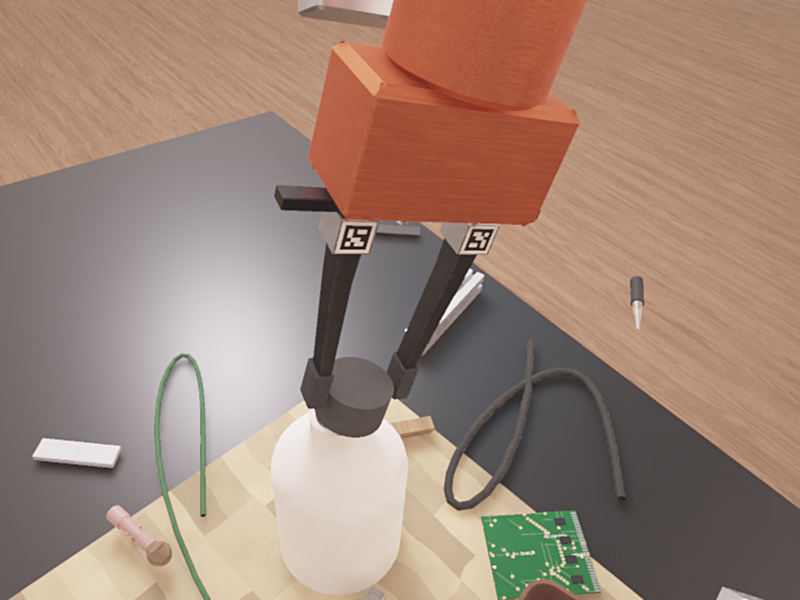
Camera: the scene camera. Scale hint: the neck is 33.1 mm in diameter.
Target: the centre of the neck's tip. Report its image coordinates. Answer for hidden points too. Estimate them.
(339, 412)
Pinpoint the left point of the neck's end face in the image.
(310, 412)
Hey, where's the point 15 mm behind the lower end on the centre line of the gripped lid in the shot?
(355, 391)
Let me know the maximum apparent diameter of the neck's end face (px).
57 px
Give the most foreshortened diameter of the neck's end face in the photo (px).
45 px
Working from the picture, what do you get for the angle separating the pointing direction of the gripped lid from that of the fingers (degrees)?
0.0°
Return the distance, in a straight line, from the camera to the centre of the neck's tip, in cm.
37.3 cm
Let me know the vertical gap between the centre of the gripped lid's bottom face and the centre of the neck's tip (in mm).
7 mm
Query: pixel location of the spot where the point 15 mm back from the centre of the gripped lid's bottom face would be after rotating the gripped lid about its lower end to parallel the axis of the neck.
(348, 392)
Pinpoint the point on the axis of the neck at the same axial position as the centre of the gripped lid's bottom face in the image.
(339, 404)
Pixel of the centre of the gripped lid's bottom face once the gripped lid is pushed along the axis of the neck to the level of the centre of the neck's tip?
(348, 418)
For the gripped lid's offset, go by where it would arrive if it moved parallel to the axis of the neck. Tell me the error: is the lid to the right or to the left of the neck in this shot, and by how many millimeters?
To the right, 5 millimeters
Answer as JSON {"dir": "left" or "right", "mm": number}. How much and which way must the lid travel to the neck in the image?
{"dir": "left", "mm": 5}
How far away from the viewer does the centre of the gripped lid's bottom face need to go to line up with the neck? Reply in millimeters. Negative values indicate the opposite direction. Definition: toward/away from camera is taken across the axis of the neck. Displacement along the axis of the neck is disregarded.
5
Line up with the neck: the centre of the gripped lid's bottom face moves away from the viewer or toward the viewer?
away
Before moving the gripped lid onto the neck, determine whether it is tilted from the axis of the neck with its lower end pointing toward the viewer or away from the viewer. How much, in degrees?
toward, 5.4°
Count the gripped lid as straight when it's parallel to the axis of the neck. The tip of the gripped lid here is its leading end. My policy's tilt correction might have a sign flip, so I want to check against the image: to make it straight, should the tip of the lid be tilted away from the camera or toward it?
The tip should be tilted away from the camera.
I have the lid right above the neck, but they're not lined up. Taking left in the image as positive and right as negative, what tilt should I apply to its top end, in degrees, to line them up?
13.3°
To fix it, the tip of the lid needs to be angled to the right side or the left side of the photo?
It needs to be angled to the right side.
